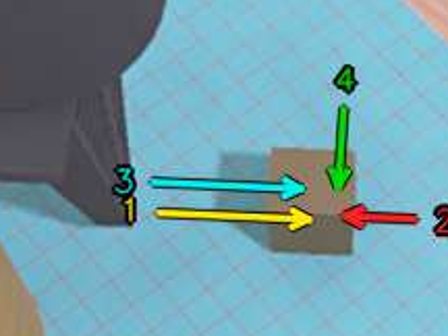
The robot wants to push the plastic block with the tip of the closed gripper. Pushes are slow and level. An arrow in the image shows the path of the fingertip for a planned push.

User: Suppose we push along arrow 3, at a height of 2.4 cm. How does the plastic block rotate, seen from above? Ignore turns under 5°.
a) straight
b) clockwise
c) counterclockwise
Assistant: a
